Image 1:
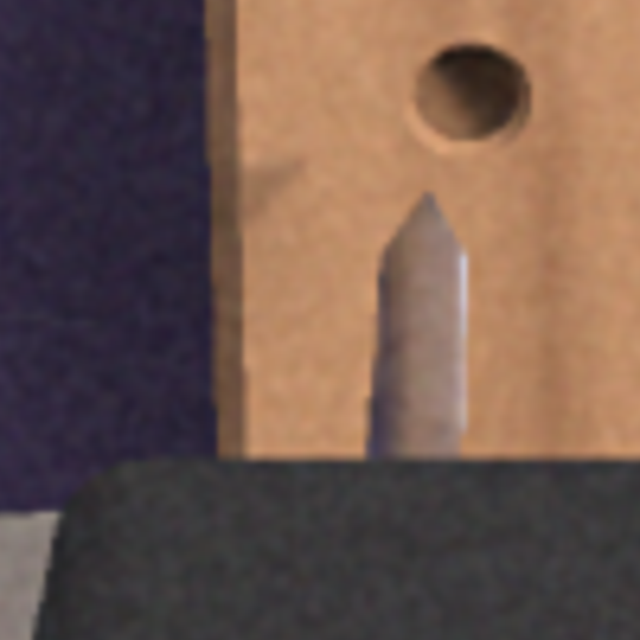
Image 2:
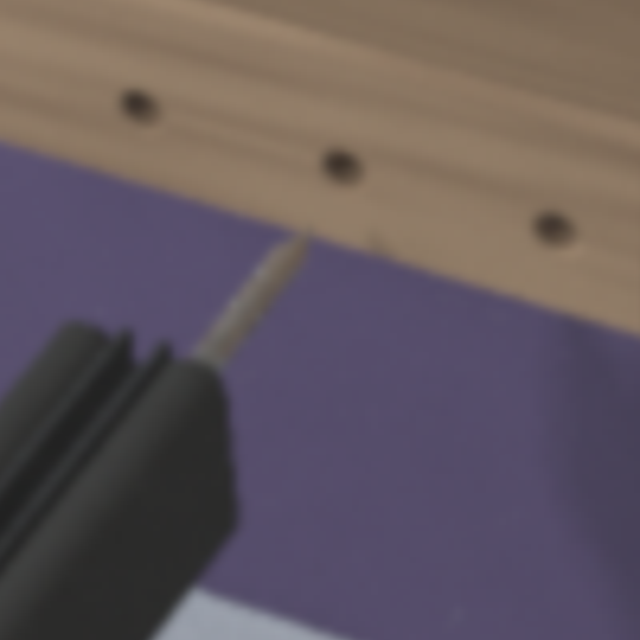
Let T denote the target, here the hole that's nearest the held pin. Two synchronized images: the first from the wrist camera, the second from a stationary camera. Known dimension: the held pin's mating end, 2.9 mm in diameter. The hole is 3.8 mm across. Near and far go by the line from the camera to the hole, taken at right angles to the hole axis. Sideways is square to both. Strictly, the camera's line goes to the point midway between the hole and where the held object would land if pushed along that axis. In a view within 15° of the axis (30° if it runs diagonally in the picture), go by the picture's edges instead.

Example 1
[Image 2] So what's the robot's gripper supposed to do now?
Tilt the held pin's rear end 2.9° towards the camera, pivoting on its tip. Shift the held pin 0.8 mm left and 1.3 mm towards the camera. Then guide it straight in.
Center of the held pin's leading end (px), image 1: (427, 198)
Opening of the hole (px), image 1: (467, 100)
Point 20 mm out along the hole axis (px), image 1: (483, 437)
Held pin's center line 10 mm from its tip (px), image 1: (418, 362)
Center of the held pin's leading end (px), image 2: (311, 229)
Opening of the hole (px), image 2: (344, 172)
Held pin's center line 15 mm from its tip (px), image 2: (224, 340)
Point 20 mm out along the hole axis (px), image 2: (234, 312)
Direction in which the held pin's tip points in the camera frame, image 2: [0.50, -0.66, 0.56]
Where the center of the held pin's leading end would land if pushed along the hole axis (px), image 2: (344, 186)
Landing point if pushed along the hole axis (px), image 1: (424, 102)
